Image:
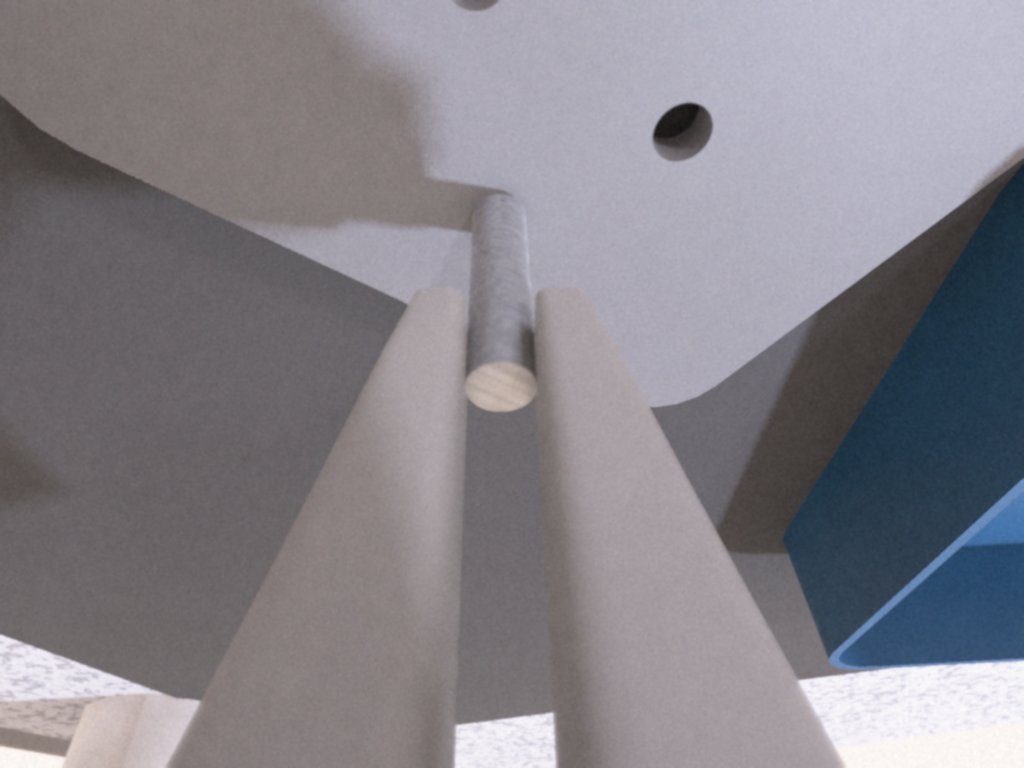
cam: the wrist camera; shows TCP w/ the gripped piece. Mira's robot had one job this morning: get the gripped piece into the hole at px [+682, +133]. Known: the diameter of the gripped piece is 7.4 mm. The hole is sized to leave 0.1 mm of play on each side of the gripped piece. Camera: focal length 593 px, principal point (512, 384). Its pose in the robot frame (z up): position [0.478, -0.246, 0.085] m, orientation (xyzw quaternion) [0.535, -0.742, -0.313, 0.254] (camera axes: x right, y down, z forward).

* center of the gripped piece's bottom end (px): (499, 218)
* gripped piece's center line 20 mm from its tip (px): (500, 311)
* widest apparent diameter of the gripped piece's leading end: 53 px
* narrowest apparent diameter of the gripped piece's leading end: 47 px
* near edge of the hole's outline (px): (679, 104)
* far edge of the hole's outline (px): (685, 159)
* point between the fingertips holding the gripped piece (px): (500, 329)
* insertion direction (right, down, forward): [-0.04, -0.74, 0.67]
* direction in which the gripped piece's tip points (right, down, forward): [-0.02, -0.73, 0.68]
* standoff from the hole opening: 1.2 mm
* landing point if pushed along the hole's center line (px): (498, 213)
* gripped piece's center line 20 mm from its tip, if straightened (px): (503, 312)

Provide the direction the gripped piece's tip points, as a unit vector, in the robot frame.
[-0.02, -0.02, -1.00]

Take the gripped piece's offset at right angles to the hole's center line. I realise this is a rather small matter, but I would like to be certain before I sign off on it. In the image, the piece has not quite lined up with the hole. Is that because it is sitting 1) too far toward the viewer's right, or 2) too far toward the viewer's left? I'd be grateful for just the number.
2

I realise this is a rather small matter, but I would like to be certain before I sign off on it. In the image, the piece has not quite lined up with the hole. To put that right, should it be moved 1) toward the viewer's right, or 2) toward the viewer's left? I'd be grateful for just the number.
1

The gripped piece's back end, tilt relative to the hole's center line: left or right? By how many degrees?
1 degree left

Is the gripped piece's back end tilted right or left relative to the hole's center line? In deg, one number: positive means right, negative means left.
-1

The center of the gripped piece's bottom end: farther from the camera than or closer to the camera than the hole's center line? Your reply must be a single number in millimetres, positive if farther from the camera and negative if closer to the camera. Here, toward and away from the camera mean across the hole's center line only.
3.0

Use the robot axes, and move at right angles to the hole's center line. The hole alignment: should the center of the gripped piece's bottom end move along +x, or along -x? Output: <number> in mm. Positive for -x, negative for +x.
-3.4

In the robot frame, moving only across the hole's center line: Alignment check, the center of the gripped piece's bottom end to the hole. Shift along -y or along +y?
-y

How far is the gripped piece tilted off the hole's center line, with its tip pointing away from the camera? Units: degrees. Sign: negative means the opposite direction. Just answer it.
1

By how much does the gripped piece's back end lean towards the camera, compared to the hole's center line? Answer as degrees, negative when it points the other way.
1

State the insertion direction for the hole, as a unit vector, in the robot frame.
[0.00, 0.00, -1.00]
